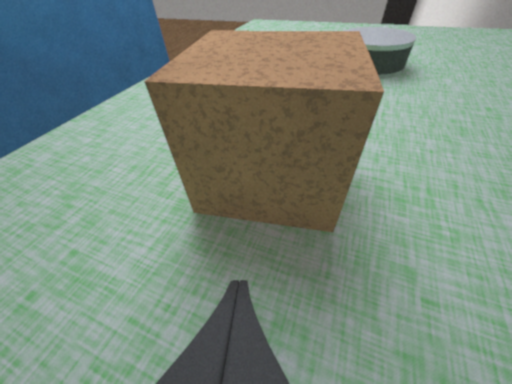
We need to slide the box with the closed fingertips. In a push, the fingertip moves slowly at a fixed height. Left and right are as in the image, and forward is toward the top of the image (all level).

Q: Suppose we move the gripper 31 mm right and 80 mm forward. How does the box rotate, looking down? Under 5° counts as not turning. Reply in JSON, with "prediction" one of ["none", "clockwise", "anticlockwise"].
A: {"prediction": "anticlockwise"}

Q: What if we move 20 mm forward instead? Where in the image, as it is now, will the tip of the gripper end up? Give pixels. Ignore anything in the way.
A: (241, 242)
